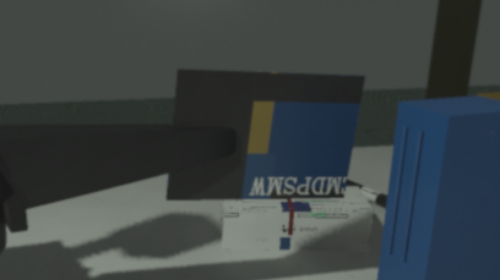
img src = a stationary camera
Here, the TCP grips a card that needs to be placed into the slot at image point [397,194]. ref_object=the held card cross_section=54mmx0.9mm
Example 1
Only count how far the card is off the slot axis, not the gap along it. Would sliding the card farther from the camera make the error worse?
Yes
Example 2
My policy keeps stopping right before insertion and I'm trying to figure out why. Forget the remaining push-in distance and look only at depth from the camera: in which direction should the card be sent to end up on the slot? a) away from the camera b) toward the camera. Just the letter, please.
b
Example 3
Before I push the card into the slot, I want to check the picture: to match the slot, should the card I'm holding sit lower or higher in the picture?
lower
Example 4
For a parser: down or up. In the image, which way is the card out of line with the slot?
up
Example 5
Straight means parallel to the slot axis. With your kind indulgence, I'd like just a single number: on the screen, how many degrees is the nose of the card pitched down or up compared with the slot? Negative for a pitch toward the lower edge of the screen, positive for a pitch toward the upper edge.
-5°
